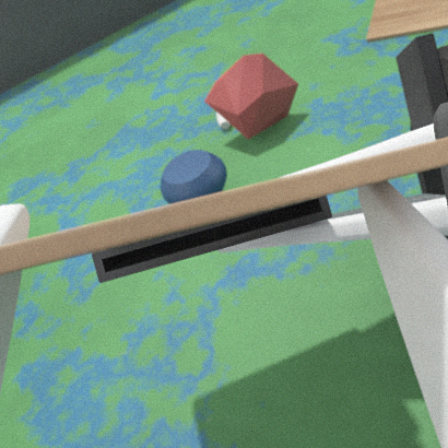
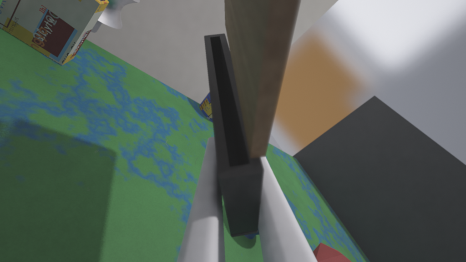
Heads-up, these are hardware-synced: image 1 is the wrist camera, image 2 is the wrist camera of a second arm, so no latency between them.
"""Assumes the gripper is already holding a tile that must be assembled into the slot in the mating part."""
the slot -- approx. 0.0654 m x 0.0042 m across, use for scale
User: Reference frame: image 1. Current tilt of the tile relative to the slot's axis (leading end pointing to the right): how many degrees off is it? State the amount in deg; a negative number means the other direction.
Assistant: -2
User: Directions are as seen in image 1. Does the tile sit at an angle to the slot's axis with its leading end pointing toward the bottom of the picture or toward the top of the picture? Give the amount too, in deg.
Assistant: 4 deg down
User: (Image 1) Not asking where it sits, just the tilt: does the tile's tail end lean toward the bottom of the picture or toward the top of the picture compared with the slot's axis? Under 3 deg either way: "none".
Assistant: Up
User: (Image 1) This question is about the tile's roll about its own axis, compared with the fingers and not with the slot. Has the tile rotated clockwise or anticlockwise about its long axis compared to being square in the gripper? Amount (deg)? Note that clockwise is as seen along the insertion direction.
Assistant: 9 deg anticlockwise
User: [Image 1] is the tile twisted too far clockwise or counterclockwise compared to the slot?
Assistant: clockwise
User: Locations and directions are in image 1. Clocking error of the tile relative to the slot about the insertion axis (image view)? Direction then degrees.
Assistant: CW 2 deg
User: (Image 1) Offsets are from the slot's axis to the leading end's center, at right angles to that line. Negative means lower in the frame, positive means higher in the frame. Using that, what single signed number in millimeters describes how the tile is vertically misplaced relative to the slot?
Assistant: +4.8 mm
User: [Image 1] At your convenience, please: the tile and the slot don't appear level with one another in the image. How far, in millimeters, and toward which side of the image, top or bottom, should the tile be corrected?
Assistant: Toward the bottom, 4.8 mm
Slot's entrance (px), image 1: [211, 235]
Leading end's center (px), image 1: [207, 219]
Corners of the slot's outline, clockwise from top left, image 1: [101, 259], [318, 197], [322, 211], [105, 273]
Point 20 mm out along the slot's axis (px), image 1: [211, 241]
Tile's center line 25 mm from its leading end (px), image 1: [210, 217]
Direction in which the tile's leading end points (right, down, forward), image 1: [-0.03, 0.09, 1.00]
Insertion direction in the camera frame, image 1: [0.01, 0.03, 1.00]
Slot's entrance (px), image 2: [222, 78]
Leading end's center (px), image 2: [238, 68]
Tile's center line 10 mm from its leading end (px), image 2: [239, 35]
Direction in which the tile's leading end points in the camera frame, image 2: [0.00, 0.65, 0.76]
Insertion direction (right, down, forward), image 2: [0.06, 0.68, 0.73]
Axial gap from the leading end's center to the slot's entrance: 2.6 mm
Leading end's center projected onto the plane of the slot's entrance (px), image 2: [238, 76]
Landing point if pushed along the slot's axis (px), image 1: [207, 218]
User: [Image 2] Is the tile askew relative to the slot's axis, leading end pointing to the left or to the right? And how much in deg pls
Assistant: 3 deg left
